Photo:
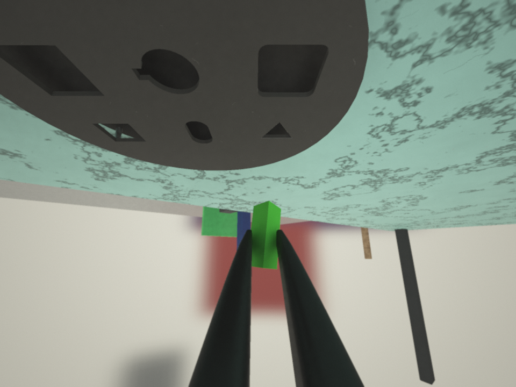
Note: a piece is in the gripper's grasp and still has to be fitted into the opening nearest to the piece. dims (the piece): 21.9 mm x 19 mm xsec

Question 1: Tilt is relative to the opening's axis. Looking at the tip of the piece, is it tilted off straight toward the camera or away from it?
Away

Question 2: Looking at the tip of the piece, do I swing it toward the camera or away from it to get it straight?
Toward

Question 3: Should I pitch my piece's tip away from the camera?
No.

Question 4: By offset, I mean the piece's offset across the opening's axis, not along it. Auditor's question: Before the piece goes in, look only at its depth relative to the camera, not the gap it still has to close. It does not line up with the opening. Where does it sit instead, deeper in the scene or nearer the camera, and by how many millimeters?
Deeper in the scene, 12 mm

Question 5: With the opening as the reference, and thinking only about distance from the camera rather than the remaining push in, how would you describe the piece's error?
Further from the camera than the target

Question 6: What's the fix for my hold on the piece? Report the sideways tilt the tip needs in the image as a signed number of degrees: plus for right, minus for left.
-6°

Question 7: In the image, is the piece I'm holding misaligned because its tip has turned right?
Yes

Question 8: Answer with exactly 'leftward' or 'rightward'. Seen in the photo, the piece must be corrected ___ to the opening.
rightward
